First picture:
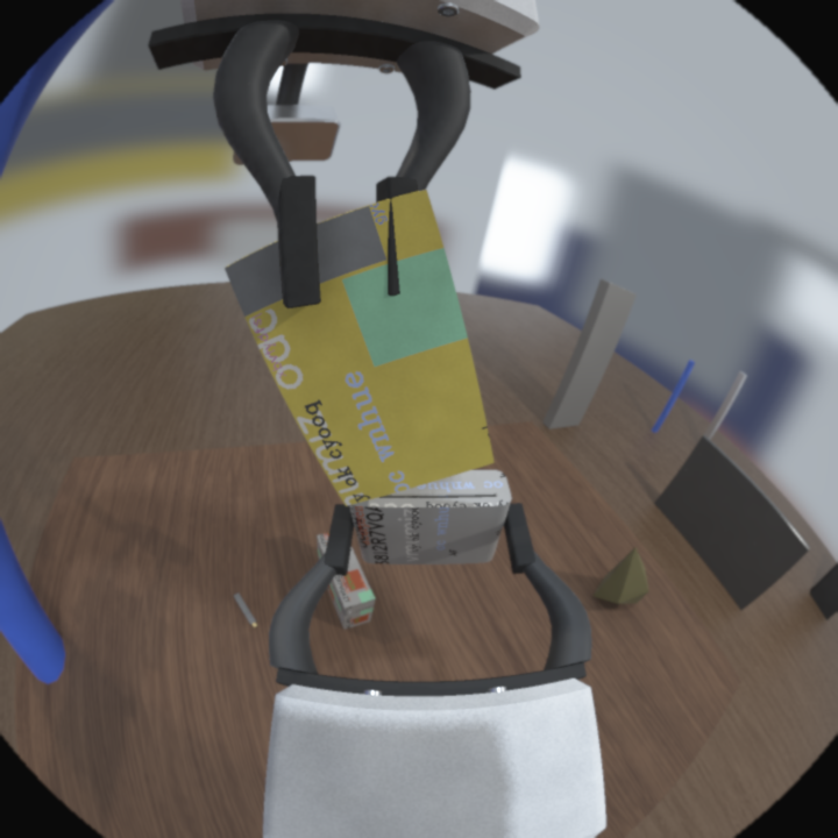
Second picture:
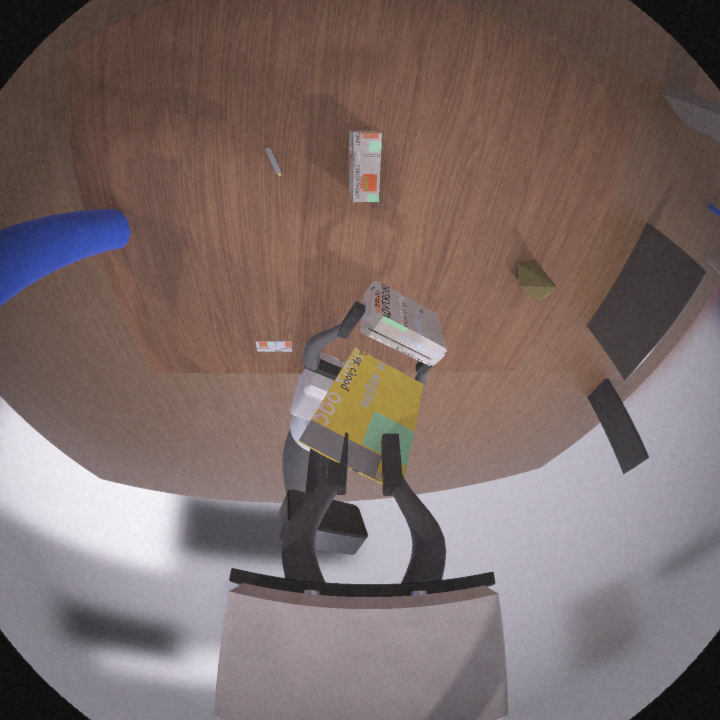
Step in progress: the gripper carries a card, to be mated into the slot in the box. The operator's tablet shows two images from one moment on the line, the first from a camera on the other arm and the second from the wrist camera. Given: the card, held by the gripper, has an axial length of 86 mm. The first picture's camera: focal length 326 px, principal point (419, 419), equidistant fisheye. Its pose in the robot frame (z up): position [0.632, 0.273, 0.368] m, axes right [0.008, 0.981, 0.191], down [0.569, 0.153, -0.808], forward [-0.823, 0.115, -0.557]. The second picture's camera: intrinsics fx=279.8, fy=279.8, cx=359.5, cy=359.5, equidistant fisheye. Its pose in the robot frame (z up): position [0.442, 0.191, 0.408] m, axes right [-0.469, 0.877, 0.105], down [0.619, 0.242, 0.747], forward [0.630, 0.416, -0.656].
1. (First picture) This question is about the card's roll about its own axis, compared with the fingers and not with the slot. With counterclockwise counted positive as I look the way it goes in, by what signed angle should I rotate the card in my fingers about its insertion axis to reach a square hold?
21°
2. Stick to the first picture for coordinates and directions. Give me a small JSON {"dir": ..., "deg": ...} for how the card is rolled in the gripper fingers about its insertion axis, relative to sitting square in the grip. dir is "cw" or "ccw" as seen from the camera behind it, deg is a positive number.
{"dir": "cw", "deg": 21}
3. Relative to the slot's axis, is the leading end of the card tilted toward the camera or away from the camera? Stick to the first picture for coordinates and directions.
toward
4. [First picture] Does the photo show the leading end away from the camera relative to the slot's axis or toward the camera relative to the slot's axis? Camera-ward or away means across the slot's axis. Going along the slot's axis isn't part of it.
toward
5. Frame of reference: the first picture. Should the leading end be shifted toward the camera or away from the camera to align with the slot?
away
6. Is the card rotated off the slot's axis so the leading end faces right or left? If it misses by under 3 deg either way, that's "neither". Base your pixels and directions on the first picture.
right
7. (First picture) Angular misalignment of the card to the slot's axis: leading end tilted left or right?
right
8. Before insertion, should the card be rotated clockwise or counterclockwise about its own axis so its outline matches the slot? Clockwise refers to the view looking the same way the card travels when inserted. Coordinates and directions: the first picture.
clockwise
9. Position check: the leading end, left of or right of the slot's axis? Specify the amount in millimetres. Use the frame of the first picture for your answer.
left, 3.9 mm
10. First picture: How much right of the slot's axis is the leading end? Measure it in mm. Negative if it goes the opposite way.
-3.9
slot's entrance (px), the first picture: (429, 496)
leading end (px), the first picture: (418, 485)
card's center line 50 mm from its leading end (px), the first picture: (366, 352)
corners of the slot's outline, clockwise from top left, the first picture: (363, 494), (493, 493), (494, 496), (363, 496)
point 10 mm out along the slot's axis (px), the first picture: (429, 478)
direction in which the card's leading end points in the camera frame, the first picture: [0.28, 0.81, 0.52]
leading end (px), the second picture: (389, 366)
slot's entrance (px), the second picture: (401, 344)
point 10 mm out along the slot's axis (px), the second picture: (401, 354)
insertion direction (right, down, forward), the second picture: [0.07, -0.69, 0.72]
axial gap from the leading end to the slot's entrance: 15.9 mm
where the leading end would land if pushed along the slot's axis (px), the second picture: (389, 350)
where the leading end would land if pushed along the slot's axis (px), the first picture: (418, 514)
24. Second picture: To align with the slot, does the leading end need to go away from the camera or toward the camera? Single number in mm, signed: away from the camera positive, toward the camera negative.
-5.2
